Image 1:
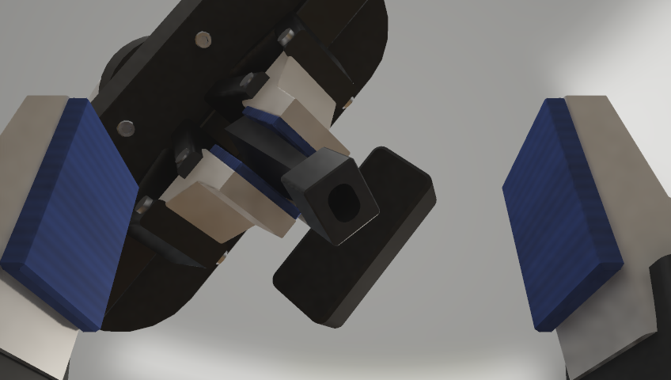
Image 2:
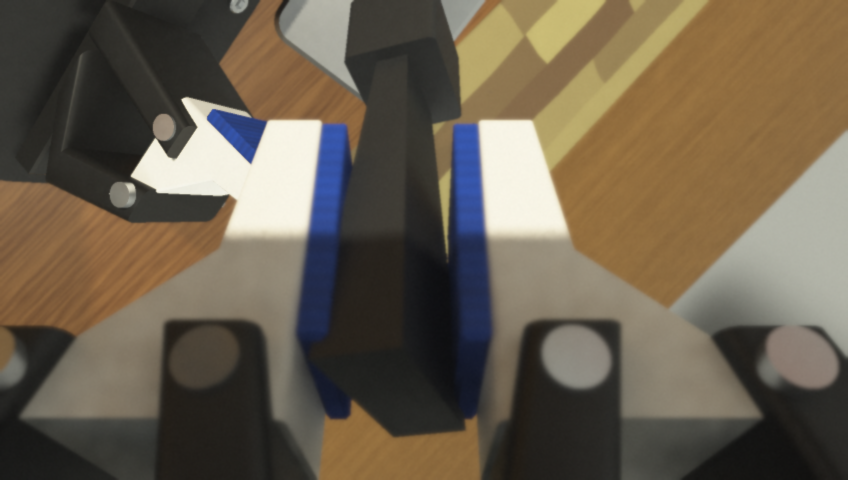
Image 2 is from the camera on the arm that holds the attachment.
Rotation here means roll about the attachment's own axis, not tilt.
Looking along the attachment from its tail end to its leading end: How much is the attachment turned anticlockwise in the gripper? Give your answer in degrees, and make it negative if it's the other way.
17
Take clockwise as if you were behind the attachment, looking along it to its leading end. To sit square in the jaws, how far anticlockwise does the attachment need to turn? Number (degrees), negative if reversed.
-17
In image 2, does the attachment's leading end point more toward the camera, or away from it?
Away
